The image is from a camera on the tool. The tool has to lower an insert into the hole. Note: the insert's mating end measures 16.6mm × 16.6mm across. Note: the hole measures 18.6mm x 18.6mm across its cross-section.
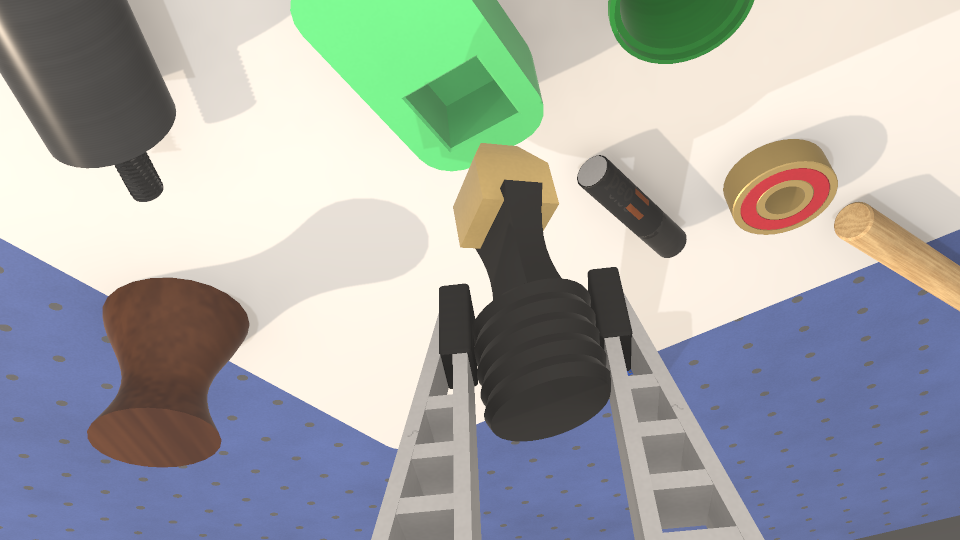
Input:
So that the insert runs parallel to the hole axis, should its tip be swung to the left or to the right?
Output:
right
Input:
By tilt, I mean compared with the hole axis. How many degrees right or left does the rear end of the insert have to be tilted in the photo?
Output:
3° left.
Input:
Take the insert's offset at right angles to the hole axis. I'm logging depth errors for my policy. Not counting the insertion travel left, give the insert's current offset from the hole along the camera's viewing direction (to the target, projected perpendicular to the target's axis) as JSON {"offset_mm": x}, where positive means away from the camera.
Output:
{"offset_mm": 6.8}
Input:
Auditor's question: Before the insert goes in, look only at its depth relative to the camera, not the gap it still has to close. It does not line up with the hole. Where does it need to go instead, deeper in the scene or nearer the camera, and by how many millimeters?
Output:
Nearer the camera, 6.8 mm
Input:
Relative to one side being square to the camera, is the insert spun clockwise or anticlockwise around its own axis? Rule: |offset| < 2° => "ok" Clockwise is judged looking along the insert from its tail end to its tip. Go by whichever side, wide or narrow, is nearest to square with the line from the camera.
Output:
clockwise
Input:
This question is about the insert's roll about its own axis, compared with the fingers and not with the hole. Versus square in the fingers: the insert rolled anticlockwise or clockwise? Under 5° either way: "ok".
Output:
clockwise
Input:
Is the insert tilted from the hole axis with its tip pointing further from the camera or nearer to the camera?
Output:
nearer
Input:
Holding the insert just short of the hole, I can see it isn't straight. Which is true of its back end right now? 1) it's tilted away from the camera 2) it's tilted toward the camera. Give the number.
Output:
1
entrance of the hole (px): (463, 106)
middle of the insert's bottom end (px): (493, 157)
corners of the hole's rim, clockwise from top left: (405, 98), (476, 57), (518, 113), (451, 149)
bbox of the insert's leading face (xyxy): [469, 142, 517, 171]
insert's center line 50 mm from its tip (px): (537, 355)
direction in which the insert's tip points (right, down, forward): [-0.16, -0.83, 0.54]
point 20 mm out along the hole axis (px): (470, 167)
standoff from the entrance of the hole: 10.7 mm
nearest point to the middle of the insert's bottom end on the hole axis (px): (467, 137)
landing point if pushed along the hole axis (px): (488, 126)
